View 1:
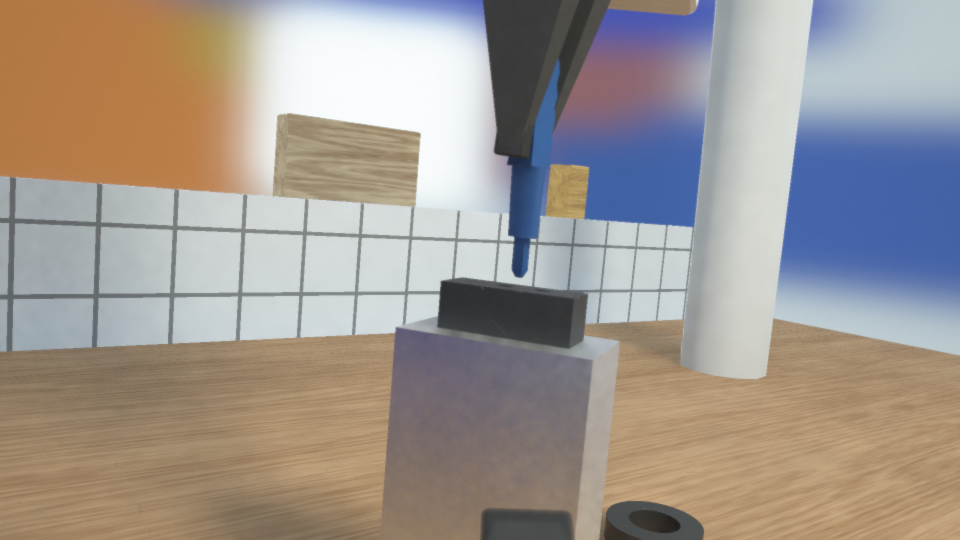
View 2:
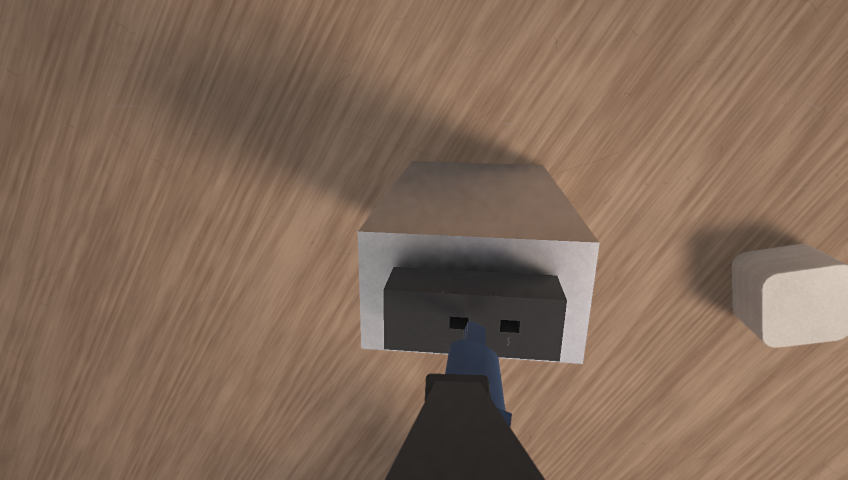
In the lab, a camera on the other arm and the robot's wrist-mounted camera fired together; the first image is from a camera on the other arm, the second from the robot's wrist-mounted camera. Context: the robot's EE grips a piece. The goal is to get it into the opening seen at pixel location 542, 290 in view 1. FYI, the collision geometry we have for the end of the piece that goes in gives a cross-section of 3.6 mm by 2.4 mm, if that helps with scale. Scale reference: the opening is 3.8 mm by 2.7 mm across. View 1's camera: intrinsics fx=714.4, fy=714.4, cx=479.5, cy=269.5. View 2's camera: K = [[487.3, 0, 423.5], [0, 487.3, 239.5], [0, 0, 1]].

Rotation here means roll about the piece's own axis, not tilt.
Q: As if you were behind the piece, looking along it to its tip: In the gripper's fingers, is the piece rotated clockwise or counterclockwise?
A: clockwise
